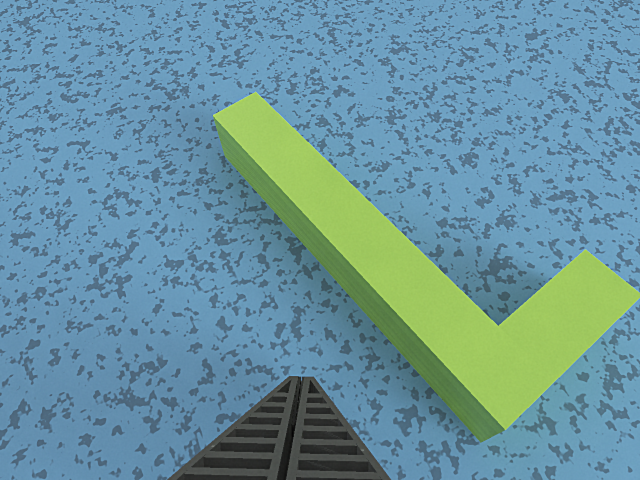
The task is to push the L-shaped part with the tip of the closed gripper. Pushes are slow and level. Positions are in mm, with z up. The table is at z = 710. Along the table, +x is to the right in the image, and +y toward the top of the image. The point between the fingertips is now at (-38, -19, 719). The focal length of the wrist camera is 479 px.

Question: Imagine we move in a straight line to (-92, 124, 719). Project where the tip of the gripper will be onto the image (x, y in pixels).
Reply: (189, 67)

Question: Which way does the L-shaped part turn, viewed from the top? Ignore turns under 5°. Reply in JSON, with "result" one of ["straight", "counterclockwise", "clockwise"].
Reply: {"result": "straight"}

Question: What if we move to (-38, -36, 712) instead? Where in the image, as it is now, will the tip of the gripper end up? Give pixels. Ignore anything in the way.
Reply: (301, 453)

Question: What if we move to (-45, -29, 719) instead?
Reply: (278, 421)

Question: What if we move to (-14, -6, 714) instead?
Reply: (377, 351)
